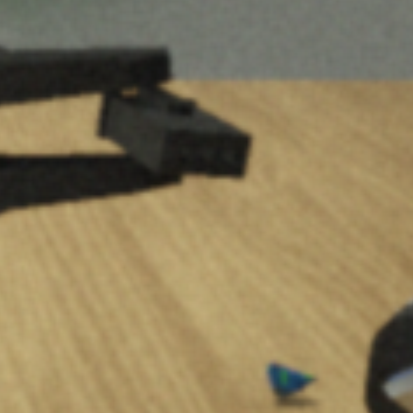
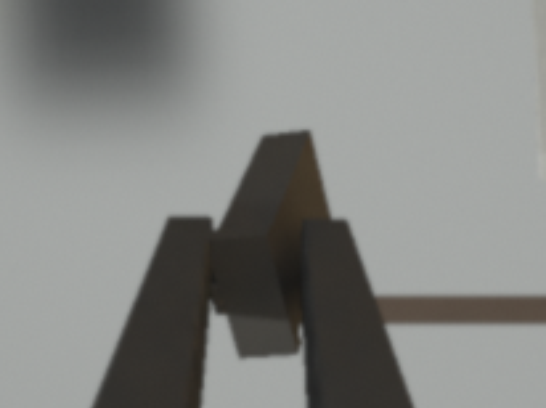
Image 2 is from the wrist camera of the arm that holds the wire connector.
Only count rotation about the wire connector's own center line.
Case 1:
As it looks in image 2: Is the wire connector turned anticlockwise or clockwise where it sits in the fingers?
anticlockwise
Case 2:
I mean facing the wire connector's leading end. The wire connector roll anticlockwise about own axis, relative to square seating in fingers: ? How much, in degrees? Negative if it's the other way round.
-15
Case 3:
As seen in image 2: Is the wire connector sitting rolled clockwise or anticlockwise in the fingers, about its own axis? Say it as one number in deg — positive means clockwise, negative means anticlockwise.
-15
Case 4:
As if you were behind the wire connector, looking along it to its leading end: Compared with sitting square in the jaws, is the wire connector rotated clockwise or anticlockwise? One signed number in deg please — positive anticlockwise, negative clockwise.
15
